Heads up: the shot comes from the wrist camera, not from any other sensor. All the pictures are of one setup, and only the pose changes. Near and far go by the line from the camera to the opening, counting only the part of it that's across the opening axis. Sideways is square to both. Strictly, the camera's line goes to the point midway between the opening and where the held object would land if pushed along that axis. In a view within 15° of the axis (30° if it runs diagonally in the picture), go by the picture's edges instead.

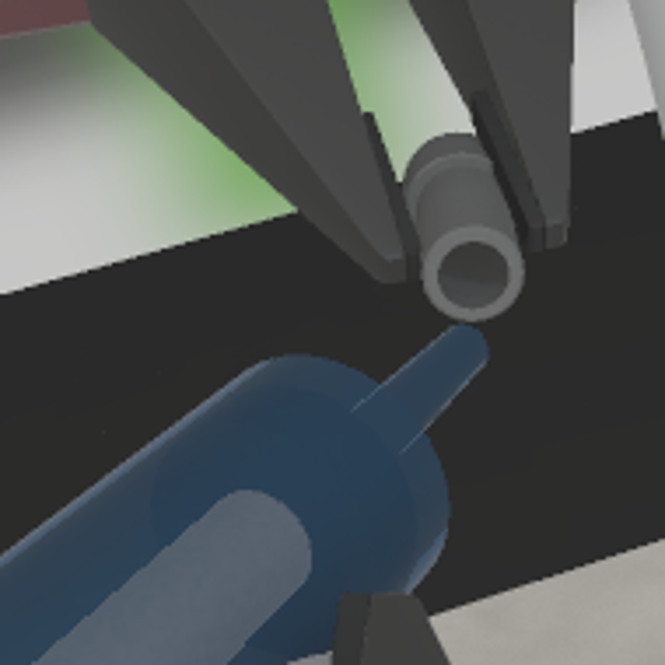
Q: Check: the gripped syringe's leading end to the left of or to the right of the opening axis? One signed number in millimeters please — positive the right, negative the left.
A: -1.9

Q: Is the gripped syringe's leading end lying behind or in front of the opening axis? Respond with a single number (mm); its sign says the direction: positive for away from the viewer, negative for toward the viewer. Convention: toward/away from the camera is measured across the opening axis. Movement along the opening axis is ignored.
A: -3.4

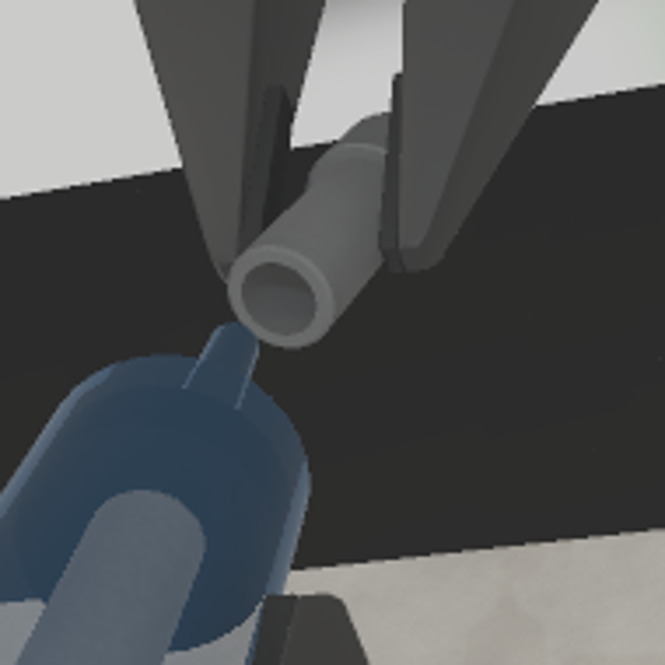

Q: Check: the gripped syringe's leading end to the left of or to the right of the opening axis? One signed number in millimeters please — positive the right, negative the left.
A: -0.1

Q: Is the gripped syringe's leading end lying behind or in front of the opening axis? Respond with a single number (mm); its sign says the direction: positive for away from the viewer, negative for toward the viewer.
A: 2.3
